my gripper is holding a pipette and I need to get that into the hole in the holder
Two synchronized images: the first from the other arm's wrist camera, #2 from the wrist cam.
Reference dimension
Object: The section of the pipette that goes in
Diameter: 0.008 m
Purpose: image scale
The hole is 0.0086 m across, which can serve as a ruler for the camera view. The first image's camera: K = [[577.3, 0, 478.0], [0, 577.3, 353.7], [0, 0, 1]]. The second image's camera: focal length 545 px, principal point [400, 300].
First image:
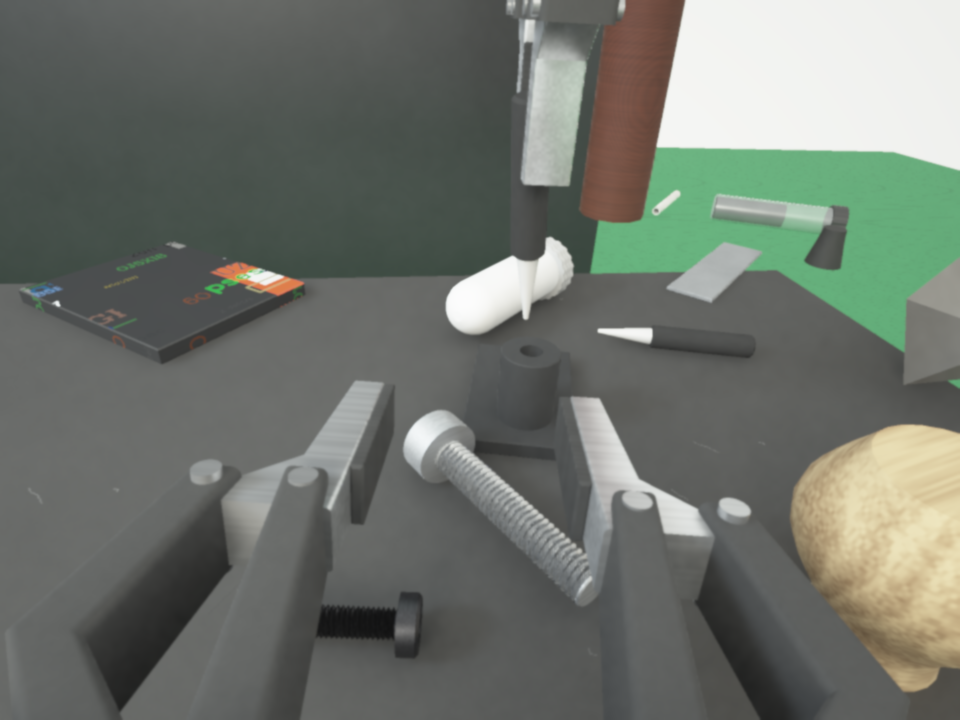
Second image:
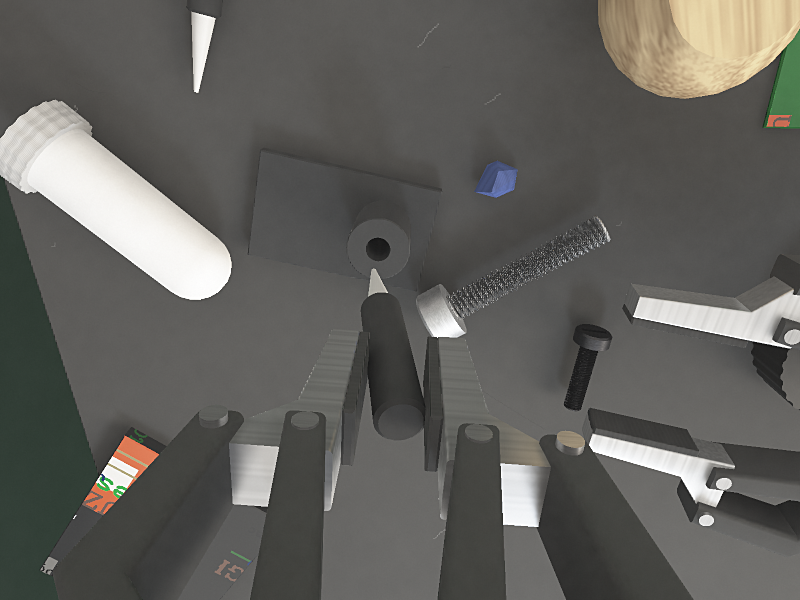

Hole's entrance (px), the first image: [531, 350]
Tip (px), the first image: [525, 317]
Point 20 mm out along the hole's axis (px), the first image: [536, 301]
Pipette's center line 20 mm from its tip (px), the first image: [527, 269]
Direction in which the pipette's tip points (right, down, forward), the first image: [0.03, 0.77, 0.64]
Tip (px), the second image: [373, 270]
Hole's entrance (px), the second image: [378, 249]
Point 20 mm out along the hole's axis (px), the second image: [373, 268]
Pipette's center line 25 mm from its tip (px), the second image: [380, 307]
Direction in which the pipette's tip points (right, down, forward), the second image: [-0.12, -0.46, 0.88]
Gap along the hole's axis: 13.4 mm
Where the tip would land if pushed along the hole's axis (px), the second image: [376, 258]
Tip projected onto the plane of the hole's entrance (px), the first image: [522, 350]
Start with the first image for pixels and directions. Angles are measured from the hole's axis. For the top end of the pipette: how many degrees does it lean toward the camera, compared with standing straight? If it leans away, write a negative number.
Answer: +10°
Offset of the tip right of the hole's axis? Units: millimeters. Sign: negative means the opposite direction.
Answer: -3.2
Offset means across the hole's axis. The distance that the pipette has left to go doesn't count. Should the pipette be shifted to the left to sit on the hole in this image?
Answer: No
